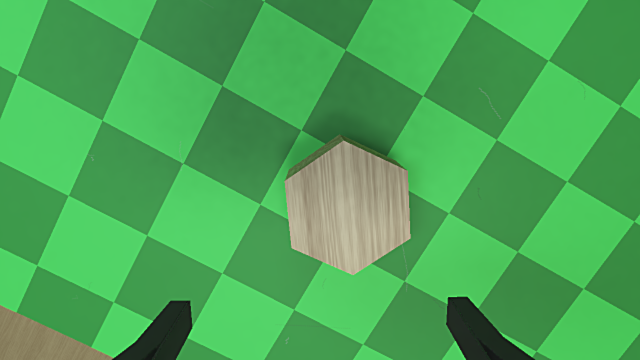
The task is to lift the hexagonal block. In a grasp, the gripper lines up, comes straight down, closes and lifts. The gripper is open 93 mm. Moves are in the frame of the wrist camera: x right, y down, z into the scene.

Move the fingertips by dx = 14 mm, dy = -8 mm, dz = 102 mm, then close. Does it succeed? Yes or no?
No
